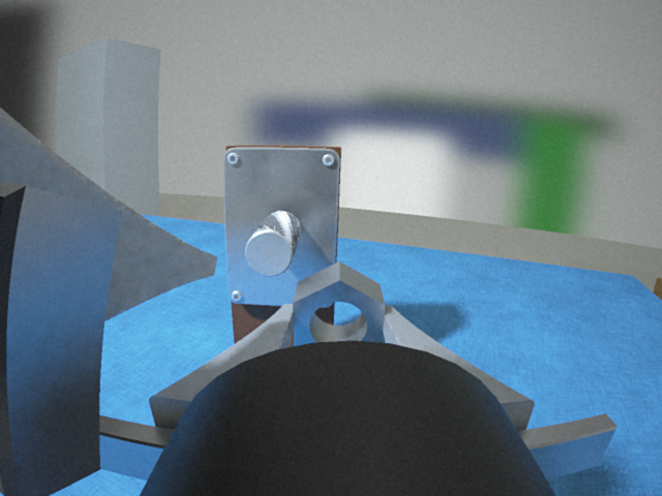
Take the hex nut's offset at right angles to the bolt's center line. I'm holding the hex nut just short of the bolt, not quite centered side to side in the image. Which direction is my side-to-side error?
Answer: Rightward.

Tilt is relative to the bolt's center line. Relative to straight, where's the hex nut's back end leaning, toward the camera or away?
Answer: It's leaning away from the camera.

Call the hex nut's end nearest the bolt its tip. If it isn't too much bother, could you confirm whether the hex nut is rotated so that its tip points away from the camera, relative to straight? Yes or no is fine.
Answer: No

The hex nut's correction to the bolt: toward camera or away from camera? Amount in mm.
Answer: Toward camera, 12.7 mm.
